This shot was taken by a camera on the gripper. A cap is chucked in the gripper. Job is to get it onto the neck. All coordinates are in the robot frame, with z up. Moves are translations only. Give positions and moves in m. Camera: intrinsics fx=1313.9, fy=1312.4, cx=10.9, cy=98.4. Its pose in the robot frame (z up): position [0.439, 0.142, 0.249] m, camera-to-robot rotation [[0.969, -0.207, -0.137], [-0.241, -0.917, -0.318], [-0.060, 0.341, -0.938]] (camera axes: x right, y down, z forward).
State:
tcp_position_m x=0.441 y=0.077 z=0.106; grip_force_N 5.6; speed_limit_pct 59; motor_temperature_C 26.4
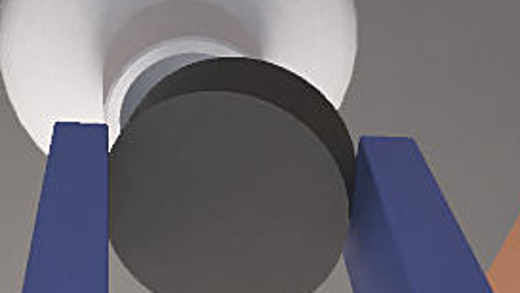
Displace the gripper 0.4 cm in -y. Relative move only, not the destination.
x=0.000 y=-0.004 z=0.000
